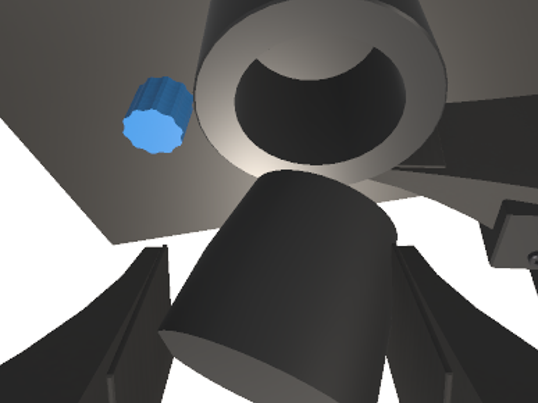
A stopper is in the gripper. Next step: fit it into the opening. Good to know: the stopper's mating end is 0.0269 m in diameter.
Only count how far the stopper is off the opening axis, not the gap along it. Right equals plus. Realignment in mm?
1 mm
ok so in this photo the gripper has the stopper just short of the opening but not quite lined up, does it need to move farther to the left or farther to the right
farther to the right
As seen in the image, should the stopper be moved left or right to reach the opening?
Right
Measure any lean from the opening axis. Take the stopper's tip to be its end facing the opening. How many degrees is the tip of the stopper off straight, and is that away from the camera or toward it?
9°, toward the camera
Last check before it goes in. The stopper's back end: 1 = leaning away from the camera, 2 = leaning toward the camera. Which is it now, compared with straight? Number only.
1
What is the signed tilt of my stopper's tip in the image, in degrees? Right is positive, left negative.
23°
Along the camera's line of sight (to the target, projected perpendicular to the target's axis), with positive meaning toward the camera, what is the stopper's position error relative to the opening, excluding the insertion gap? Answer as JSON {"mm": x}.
{"mm": -9}
